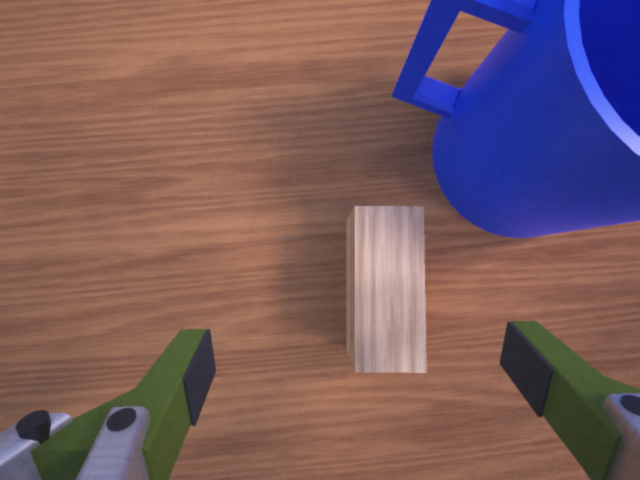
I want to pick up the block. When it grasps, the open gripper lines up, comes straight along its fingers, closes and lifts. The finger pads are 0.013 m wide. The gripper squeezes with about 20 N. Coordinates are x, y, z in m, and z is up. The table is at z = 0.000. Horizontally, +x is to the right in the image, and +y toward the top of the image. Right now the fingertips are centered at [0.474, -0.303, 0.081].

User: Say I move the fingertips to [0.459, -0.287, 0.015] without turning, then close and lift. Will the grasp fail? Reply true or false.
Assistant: true

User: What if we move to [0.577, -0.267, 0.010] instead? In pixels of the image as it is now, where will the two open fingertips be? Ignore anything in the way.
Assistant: [479, 237] and [639, 234]

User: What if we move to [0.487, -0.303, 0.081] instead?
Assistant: [263, 350] and [552, 342]

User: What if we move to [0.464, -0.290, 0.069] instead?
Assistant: [192, 295] and [447, 289]

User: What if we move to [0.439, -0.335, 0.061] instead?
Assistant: [118, 441] and [364, 434]

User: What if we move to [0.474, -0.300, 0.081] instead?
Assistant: [213, 336] and [502, 329]

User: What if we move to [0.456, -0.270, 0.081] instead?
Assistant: [152, 225] and [433, 218]
